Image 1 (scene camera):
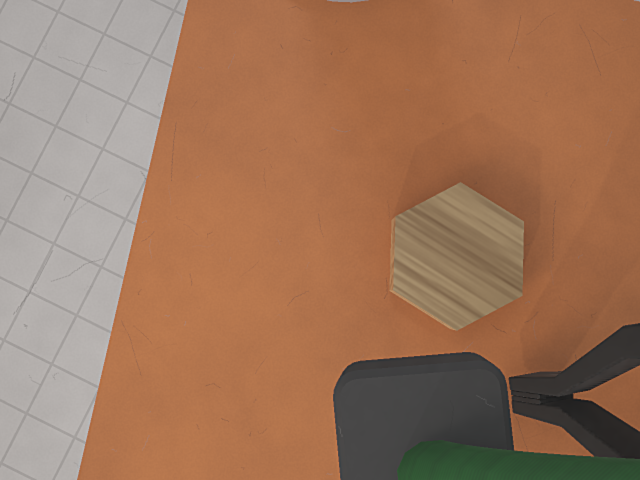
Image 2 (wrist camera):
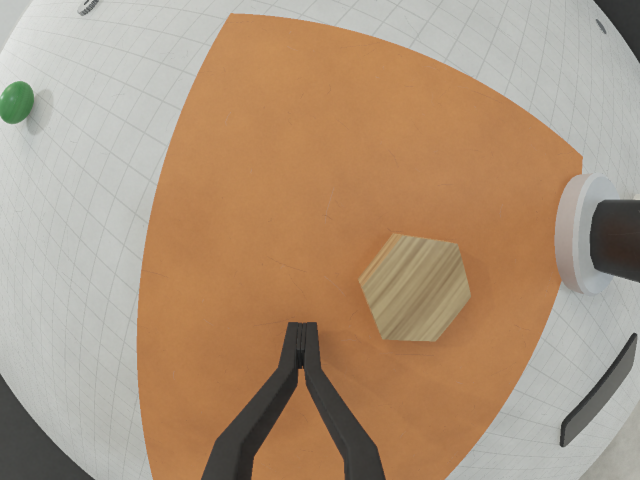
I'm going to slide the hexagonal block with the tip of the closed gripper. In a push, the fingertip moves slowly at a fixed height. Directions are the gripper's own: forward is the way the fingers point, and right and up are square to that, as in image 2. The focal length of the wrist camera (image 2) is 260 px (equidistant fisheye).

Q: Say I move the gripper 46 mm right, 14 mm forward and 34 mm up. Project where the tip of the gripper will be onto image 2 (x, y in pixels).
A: (397, 260)

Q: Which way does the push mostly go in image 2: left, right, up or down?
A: right

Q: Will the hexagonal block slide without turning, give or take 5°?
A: No

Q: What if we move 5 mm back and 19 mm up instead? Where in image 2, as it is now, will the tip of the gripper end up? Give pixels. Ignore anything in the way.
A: (300, 312)
